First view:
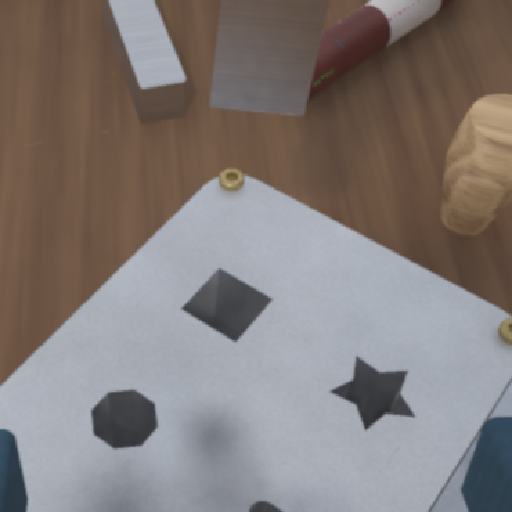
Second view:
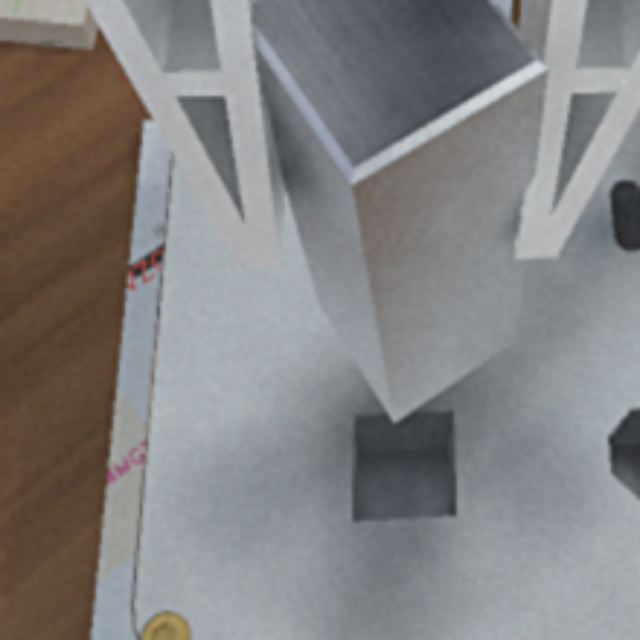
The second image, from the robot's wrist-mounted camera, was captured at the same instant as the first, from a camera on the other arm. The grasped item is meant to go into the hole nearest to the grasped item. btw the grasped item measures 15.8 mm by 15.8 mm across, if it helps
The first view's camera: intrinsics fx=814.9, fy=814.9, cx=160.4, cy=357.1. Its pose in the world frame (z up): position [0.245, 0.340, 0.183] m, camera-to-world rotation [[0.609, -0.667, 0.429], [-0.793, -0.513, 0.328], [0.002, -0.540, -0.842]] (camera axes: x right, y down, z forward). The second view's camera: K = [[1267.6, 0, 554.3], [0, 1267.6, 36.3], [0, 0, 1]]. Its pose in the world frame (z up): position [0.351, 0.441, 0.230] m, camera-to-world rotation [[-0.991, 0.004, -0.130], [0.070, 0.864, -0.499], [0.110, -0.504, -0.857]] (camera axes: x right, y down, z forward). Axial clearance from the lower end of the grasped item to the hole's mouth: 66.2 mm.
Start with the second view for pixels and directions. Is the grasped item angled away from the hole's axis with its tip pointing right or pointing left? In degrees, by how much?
right, 3°
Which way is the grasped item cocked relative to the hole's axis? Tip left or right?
right
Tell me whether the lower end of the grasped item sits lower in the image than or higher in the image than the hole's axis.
higher
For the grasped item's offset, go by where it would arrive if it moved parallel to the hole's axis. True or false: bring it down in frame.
True
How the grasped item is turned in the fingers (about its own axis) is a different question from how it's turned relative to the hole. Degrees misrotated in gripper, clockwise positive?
-32°
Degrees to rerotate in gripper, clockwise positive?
+32°
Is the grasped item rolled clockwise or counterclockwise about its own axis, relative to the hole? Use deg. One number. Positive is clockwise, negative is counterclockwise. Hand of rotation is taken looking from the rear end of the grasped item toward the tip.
-32
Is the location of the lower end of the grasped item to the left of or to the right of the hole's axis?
right
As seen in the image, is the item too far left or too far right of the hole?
Too far right
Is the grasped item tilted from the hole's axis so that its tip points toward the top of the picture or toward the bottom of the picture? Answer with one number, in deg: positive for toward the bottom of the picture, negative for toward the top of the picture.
0
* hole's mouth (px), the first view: (227, 304)
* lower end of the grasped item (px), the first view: (257, 84)
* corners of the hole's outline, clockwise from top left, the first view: (219, 267), (273, 299), (235, 342), (180, 308)
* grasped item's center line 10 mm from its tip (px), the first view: (266, 32)
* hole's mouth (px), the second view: (404, 464)
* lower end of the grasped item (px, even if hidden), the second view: (417, 324)
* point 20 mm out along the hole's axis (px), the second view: (405, 434)
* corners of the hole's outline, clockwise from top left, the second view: (352, 415), (454, 410), (457, 516), (351, 521)
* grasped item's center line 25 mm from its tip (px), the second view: (409, 242)
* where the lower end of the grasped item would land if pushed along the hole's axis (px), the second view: (409, 455)
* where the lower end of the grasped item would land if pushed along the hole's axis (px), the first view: (229, 309)
